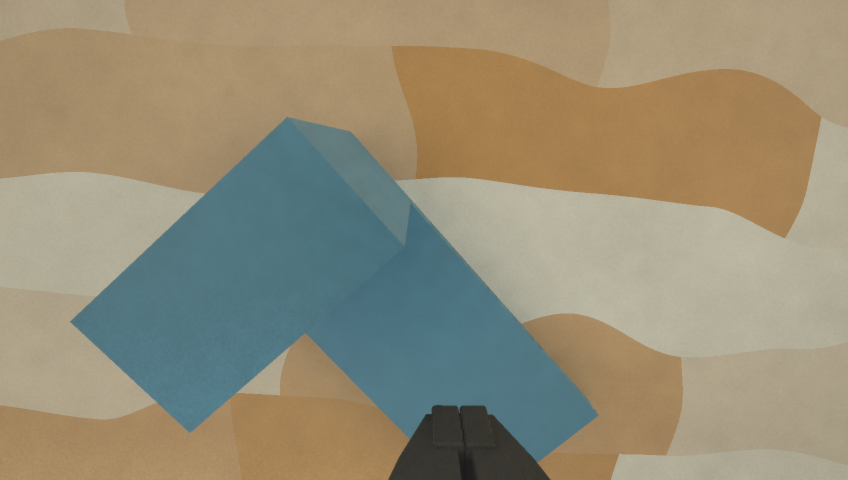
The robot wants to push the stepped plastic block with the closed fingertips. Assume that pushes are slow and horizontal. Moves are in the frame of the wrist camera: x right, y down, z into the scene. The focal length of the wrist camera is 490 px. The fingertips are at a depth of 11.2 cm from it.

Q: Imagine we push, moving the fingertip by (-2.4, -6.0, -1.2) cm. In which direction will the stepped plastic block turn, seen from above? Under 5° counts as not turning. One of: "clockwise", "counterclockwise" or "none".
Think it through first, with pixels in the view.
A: The push goes from (457, 444) to (343, 172).
In the view, it goes mostly up.
The center of mass is at (351, 287). Projected to the push's height, it's at (336, 319).
The push's line passes right of the center of mass.
Pushing up, right of the center of mass, turns it counterclockwise.
Answer: counterclockwise

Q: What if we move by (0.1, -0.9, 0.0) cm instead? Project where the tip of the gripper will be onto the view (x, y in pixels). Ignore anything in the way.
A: (462, 405)

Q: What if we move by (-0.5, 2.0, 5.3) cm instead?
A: (433, 437)
